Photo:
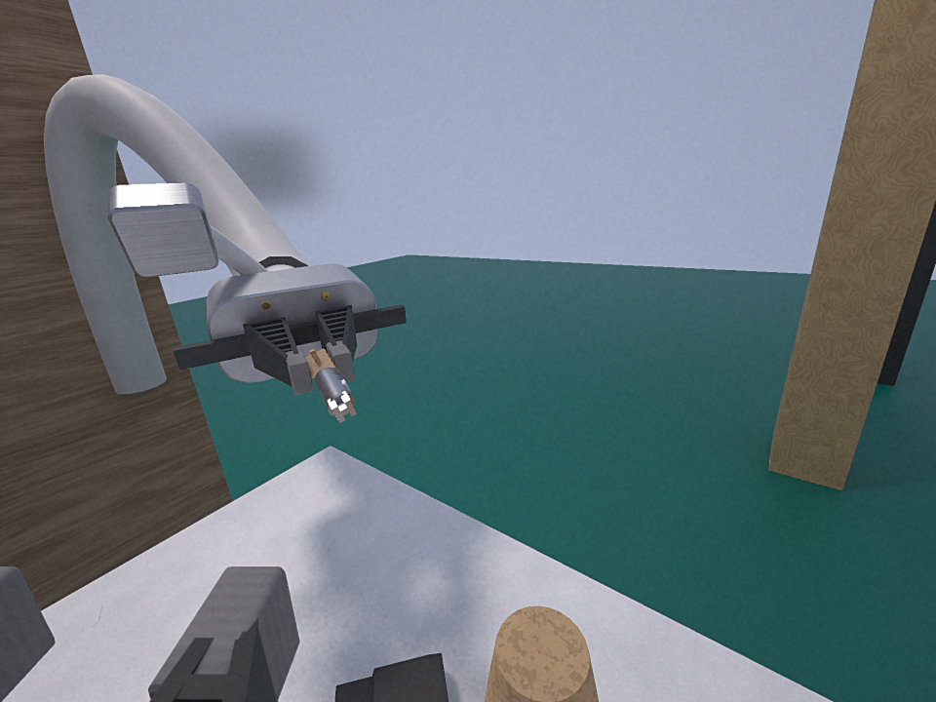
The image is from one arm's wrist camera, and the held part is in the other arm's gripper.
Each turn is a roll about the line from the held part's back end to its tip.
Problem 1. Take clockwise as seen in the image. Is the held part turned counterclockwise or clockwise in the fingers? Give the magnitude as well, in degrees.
counterclockwise, 15°

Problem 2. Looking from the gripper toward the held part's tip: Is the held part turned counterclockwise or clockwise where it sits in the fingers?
clockwise

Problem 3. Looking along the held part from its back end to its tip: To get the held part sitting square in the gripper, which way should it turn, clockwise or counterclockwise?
counterclockwise
